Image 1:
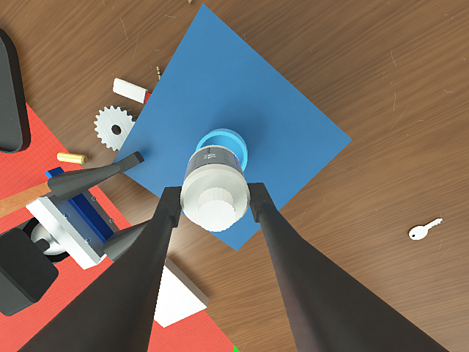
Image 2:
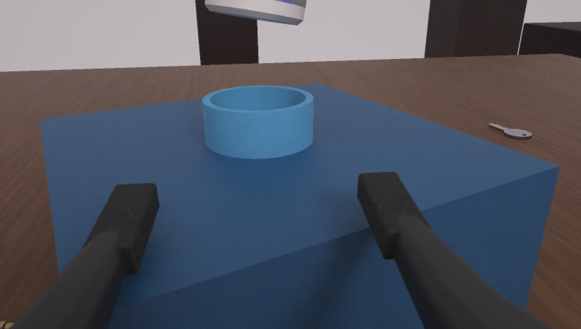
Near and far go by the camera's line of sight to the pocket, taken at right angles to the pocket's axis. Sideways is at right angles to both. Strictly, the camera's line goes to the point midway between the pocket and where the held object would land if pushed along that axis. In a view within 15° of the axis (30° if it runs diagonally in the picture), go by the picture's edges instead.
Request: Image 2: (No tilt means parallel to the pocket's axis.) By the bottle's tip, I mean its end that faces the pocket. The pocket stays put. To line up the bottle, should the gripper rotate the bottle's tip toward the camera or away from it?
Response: Rotate the tip 6° away from the camera.
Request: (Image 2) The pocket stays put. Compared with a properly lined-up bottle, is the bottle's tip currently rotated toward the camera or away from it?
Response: The tip is rotated 6° toward the camera.
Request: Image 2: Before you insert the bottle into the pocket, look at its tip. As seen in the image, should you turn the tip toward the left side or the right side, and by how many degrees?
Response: The right side, 10 degrees
